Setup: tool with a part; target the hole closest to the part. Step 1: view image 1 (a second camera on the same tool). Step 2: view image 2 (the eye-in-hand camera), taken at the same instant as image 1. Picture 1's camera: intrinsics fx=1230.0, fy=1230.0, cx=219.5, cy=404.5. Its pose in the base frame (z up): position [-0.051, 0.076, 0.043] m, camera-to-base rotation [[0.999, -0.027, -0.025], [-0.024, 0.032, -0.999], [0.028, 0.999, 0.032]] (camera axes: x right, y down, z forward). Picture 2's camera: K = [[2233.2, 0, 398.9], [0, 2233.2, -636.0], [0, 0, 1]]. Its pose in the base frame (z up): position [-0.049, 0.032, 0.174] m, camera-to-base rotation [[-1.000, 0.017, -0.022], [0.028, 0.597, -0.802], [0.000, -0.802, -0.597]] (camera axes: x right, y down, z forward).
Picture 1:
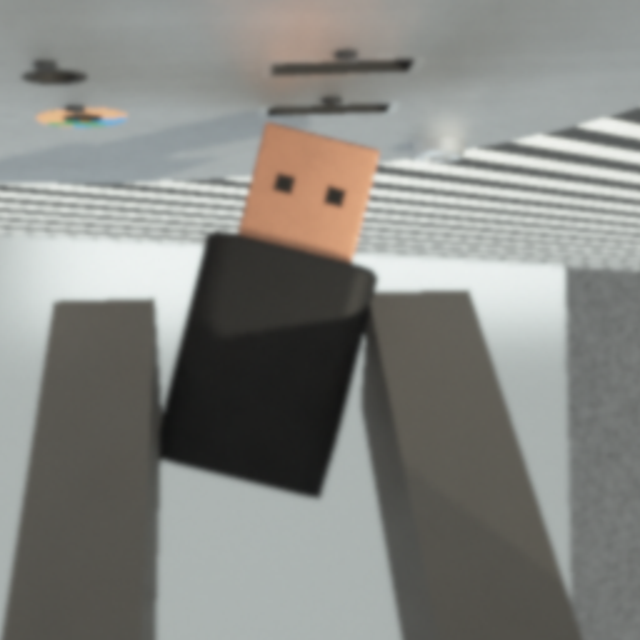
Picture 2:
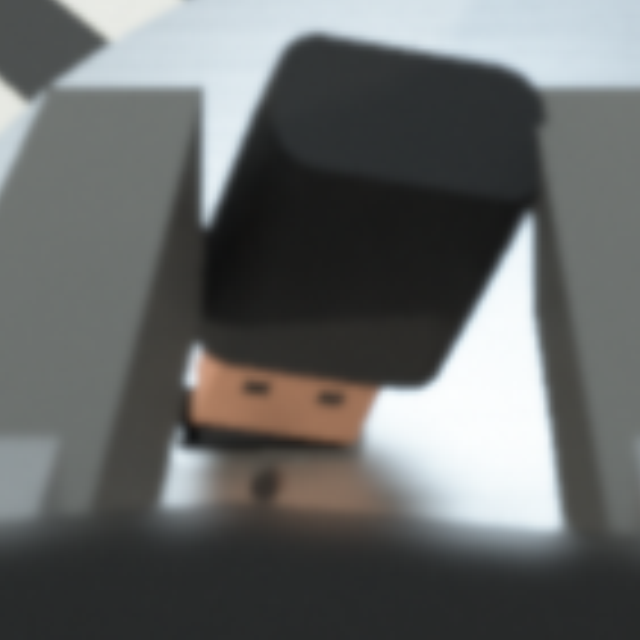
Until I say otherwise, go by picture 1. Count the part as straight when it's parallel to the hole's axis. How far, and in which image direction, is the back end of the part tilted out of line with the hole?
16° to the left

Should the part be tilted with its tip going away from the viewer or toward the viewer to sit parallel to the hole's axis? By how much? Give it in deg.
toward, 2 degrees

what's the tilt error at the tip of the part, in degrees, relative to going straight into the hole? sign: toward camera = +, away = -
-2°
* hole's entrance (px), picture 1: (328, 109)
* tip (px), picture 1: (321, 139)
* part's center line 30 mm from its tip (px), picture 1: (250, 422)
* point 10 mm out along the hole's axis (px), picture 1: (330, 206)
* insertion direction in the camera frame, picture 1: [-0.03, -1.00, -0.03]
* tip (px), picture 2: (275, 403)
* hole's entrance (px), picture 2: (265, 416)
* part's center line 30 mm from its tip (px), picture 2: (388, 165)
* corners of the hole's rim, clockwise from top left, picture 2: (181, 385), (351, 381), (352, 448), (177, 453)
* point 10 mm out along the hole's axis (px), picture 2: (260, 341)
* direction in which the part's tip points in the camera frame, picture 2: [-0.27, 0.77, 0.58]
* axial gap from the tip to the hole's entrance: 3.2 mm
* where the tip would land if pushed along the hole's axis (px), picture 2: (277, 425)
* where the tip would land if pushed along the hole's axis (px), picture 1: (320, 108)
